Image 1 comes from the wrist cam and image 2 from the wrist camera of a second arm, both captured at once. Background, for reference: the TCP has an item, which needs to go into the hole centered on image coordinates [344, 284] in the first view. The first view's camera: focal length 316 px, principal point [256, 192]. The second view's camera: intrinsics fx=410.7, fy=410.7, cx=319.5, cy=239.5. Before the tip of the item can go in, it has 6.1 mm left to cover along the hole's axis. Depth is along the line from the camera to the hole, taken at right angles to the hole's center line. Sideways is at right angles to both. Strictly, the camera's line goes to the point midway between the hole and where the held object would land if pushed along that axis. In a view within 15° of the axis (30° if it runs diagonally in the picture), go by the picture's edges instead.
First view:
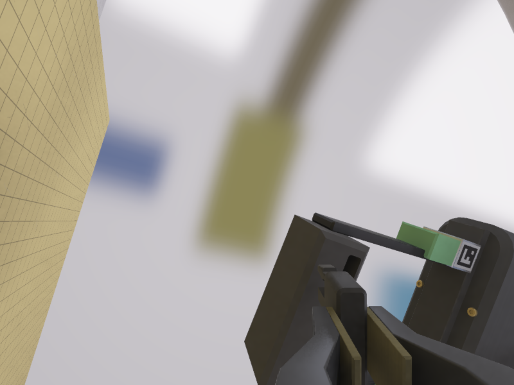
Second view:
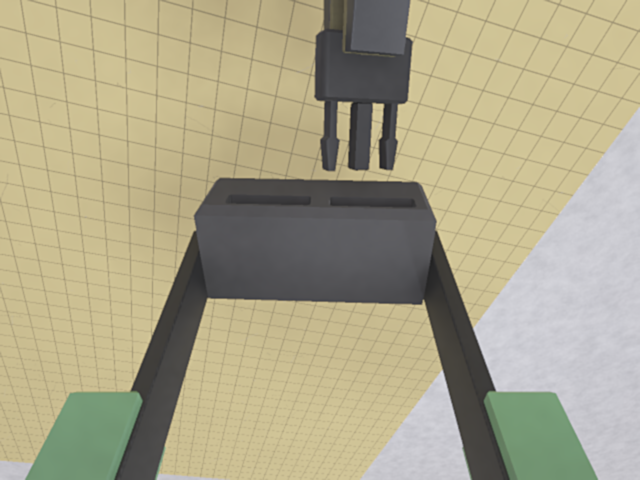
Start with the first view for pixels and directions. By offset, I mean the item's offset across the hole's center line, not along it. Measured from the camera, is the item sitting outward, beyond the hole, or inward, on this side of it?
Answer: Inward
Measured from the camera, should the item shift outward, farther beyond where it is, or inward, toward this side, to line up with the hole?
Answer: Outward
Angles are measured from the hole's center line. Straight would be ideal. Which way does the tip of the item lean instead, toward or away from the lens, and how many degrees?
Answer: Away from the lens, 14°
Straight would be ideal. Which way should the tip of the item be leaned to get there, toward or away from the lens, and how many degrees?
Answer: Toward the lens, 14°
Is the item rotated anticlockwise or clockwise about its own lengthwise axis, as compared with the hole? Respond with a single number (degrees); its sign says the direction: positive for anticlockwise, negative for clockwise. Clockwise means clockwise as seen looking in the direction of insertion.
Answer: 22
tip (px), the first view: [324, 292]
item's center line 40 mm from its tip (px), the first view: [352, 340]
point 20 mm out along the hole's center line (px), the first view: [370, 306]
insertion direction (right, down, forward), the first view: [-0.22, -0.13, 0.97]
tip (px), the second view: [358, 169]
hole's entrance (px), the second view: [372, 202]
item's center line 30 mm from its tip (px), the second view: [363, 71]
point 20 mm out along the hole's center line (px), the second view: [377, 139]
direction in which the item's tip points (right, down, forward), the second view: [-0.03, 0.96, 0.28]
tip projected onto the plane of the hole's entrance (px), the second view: [357, 186]
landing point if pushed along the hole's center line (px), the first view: [318, 286]
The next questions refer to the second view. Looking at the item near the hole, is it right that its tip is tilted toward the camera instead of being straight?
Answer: Yes
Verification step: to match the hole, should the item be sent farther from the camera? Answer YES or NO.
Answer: NO
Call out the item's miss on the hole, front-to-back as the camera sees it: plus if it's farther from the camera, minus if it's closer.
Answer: +10.8 mm
